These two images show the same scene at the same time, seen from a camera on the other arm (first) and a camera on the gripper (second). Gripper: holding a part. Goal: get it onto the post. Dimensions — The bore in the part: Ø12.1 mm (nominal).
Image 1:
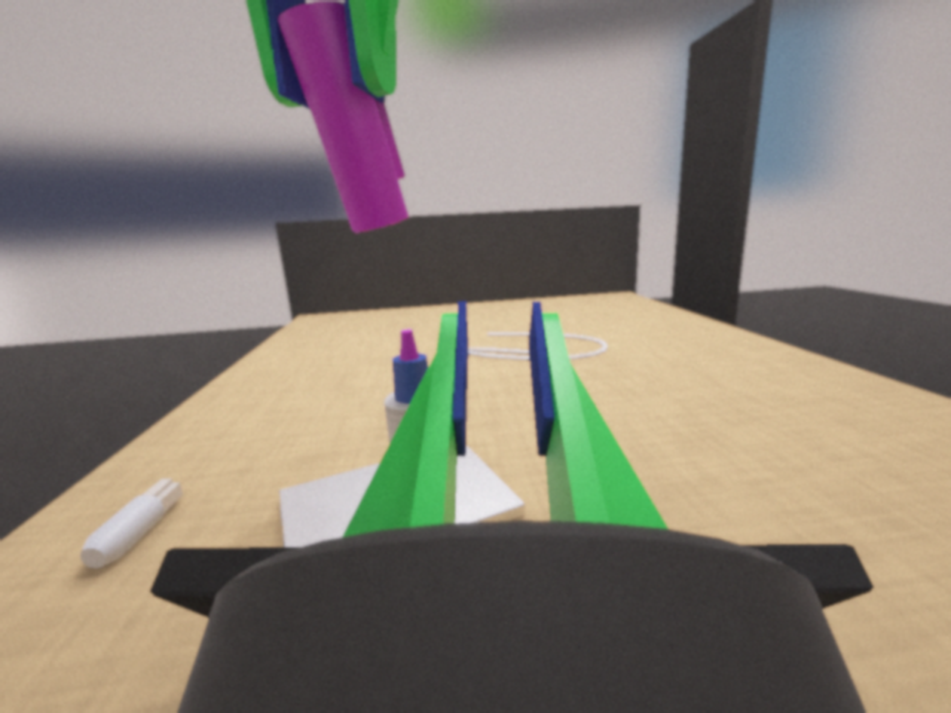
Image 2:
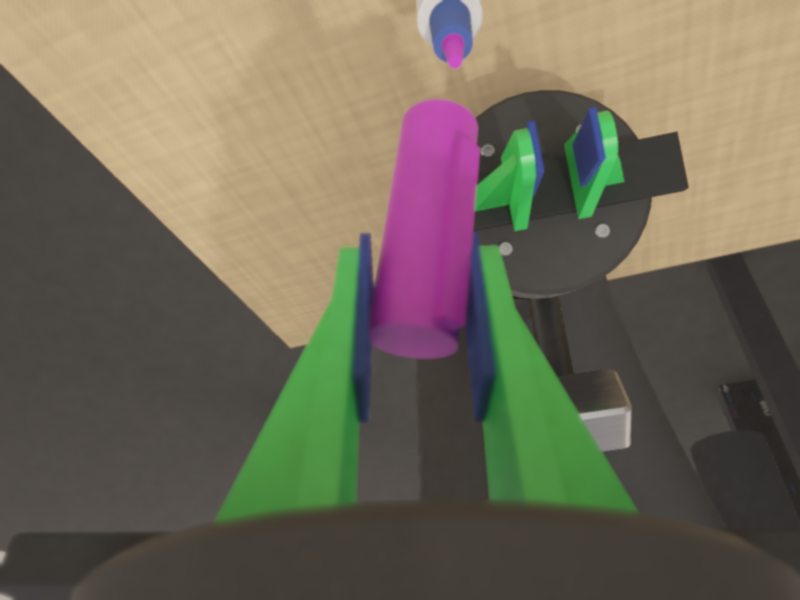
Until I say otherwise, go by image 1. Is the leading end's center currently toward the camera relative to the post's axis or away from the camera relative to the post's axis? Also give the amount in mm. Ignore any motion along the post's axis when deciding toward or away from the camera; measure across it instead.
away, 4.9 mm
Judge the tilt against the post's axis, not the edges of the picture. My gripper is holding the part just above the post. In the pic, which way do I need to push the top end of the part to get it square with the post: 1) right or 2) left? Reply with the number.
1
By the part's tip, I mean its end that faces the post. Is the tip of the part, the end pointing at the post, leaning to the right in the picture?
Yes
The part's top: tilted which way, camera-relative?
Toward the camera.
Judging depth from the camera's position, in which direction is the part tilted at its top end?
Toward the camera's position
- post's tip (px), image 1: (406, 330)
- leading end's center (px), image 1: (381, 223)
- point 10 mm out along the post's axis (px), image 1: (403, 294)
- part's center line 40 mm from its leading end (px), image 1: (325, 50)
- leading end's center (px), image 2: (439, 126)
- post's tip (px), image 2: (455, 62)
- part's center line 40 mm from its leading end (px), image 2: (416, 304)
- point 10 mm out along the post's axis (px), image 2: (458, 86)
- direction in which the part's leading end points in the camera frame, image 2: [0.13, -0.90, 0.42]
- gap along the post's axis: 28.8 mm
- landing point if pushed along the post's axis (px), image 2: (432, 50)
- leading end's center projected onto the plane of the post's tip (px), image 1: (392, 328)
